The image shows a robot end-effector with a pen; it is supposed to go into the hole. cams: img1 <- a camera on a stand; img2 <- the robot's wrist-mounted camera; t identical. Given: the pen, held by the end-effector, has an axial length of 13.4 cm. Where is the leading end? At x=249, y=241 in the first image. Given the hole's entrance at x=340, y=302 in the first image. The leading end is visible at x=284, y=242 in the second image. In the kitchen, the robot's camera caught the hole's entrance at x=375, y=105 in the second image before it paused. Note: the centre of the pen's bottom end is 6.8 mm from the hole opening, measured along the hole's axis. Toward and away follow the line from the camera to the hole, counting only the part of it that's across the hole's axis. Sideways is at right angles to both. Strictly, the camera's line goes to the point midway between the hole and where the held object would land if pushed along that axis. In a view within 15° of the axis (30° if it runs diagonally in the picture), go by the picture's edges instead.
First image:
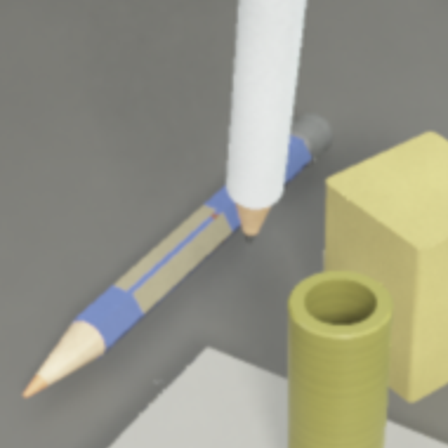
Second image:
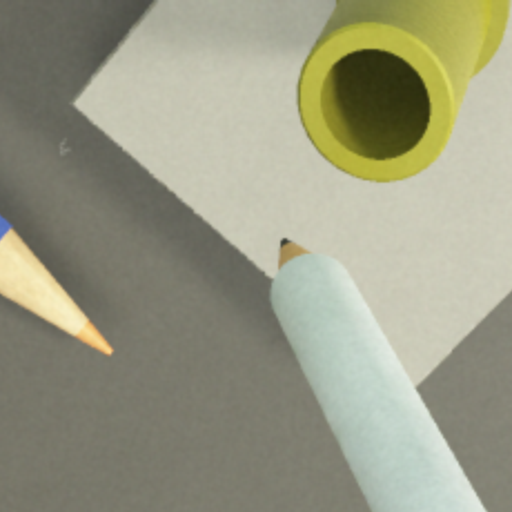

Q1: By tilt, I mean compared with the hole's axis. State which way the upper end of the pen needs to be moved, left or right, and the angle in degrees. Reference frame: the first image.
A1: Left, 4 degrees
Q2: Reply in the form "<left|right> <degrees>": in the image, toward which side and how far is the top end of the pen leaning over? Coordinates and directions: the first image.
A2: right 4
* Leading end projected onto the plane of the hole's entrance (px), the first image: x=249, y=275
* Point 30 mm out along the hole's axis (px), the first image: x=345, y=141
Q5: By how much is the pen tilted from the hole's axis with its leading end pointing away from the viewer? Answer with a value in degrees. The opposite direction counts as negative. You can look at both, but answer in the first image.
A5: 19
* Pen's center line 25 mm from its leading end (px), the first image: x=258, y=146
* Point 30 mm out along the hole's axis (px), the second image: x=332, y=200
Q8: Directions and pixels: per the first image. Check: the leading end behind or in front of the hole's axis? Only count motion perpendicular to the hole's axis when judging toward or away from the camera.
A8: Behind
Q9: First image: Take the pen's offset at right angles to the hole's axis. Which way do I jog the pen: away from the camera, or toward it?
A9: toward
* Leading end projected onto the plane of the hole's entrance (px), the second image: x=295, y=220
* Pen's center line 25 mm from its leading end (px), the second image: x=331, y=329
